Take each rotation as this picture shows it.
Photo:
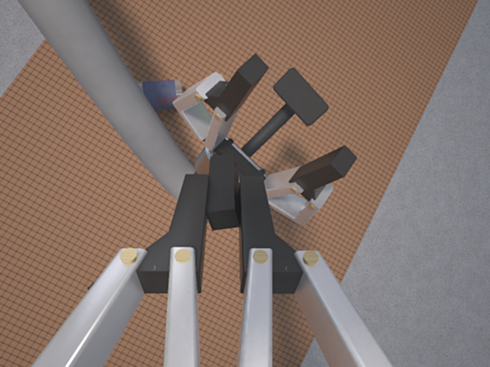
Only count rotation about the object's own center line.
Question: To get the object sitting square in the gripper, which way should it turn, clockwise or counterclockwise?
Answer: clockwise
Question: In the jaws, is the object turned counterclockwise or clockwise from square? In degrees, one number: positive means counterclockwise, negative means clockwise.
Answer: +14
